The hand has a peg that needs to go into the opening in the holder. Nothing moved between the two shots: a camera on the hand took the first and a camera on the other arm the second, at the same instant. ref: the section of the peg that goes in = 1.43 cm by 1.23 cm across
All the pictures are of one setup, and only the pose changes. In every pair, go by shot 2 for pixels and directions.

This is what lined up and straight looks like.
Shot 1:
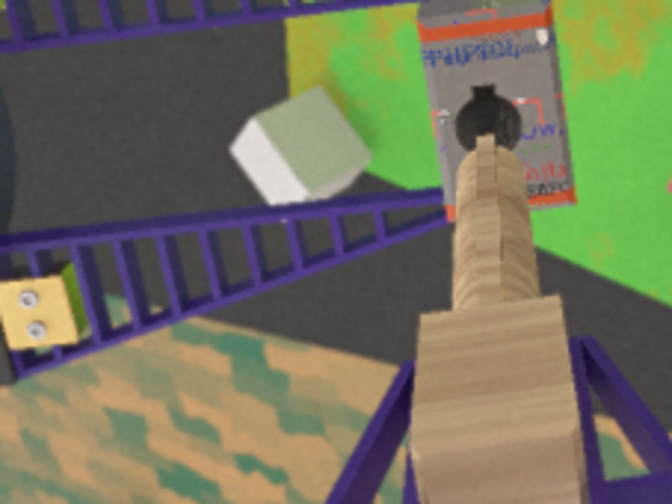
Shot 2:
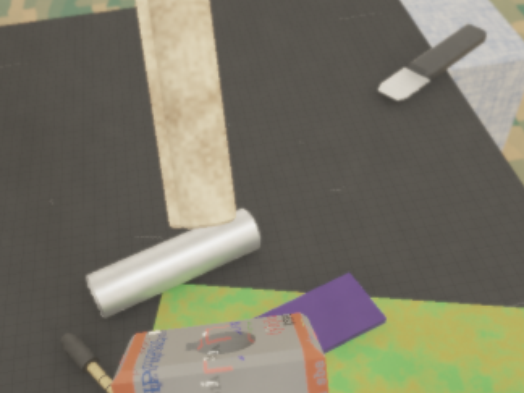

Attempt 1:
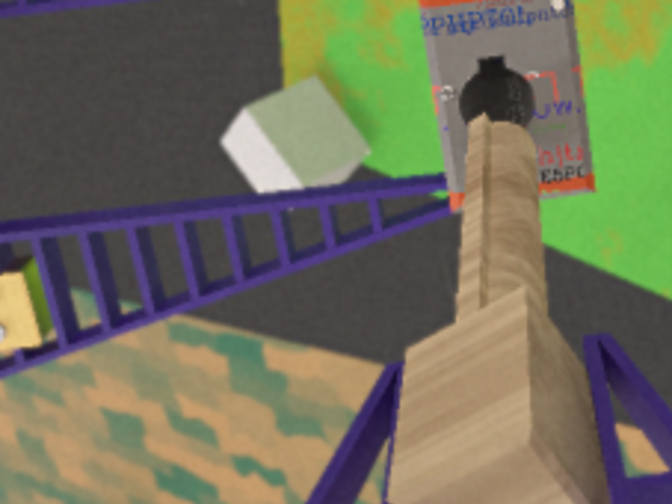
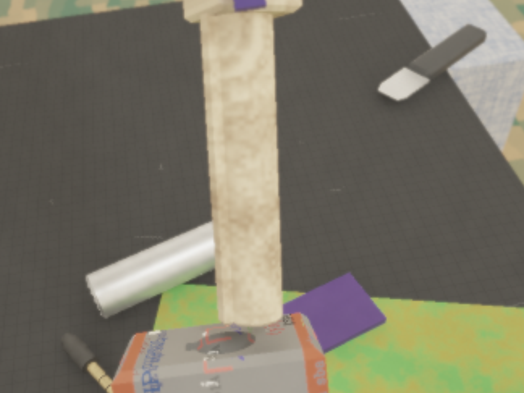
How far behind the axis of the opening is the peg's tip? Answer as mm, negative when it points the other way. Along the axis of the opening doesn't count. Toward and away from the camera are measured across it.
-0.5
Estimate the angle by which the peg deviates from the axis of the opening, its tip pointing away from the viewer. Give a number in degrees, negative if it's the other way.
2.0
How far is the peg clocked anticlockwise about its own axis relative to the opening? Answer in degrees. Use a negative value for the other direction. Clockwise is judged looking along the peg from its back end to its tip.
24.2
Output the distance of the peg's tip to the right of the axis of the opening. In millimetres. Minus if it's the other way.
7.4
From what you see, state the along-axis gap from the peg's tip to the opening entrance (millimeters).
4.8 mm

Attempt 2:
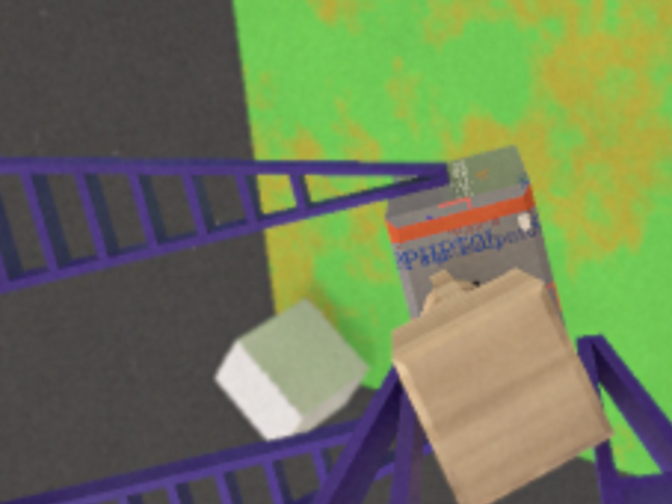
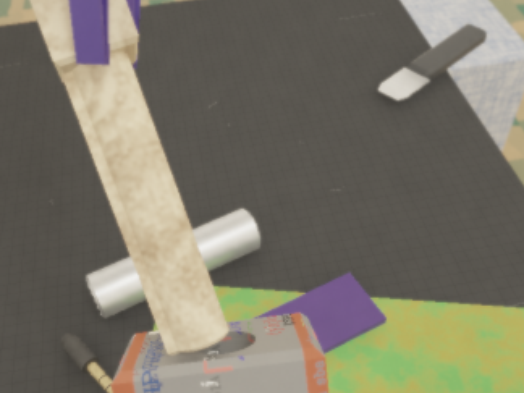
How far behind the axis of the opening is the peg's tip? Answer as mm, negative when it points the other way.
-2.6
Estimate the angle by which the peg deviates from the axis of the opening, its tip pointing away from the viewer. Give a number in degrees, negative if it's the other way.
-6.3
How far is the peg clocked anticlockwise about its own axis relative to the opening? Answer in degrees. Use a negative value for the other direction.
11.0
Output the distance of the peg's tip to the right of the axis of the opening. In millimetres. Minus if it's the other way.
-4.7
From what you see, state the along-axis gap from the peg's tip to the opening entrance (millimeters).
1.7 mm
